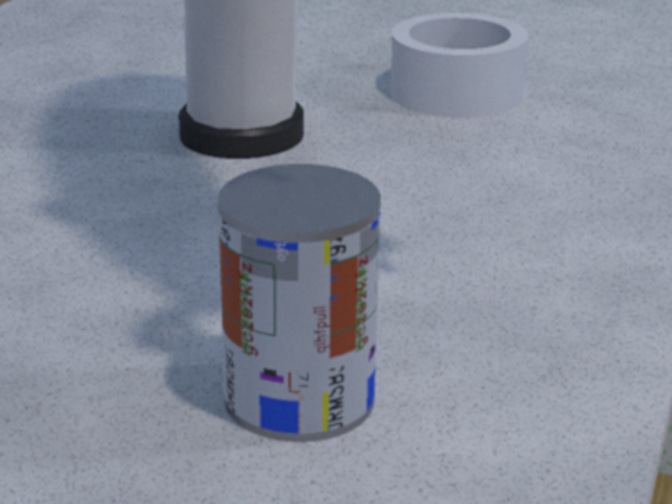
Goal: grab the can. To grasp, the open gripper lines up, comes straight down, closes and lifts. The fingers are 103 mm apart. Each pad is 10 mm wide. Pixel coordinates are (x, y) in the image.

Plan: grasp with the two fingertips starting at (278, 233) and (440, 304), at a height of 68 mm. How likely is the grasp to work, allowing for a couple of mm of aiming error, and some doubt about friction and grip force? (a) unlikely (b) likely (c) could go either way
c
